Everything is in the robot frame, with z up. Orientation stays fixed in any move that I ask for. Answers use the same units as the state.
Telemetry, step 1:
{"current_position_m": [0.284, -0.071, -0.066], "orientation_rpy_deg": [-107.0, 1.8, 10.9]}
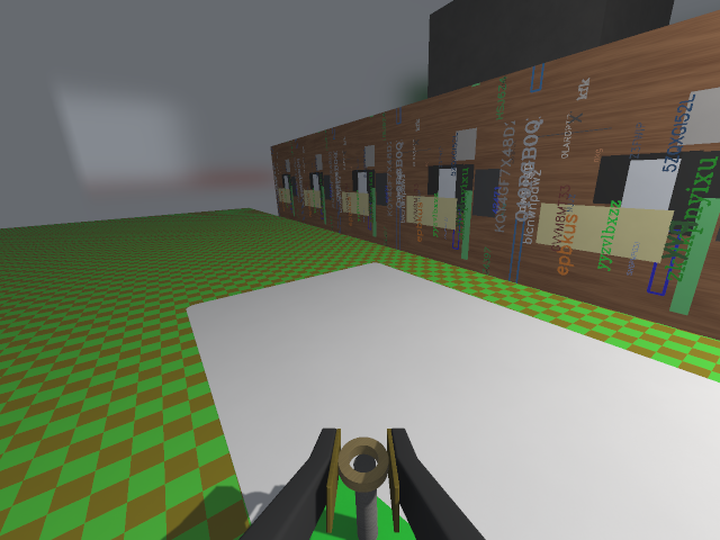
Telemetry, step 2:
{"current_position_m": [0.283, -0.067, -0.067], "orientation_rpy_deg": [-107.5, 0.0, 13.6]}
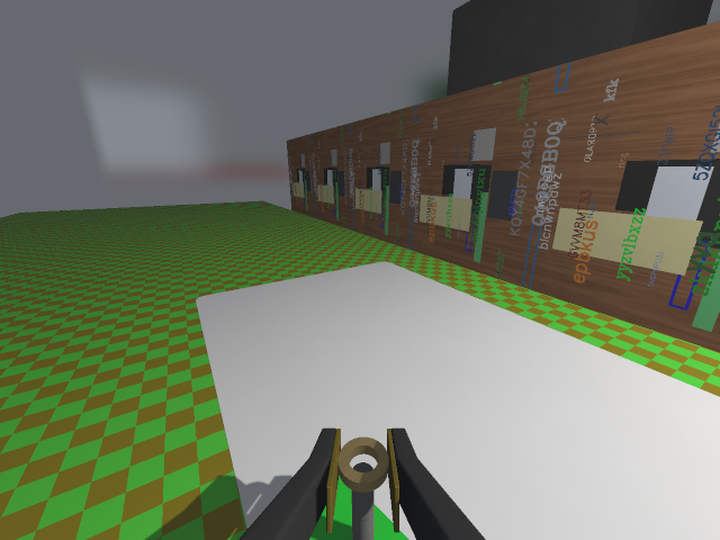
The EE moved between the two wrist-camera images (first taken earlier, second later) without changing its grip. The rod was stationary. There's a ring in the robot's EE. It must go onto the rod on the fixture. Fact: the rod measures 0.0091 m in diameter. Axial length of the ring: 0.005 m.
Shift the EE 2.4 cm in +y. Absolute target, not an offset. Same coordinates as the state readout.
[0.283, -0.043, -0.067]
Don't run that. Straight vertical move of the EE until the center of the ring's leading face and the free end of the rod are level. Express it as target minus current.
[0.000, 0.000, -0.002]
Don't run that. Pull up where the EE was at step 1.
[0.284, -0.071, -0.066]
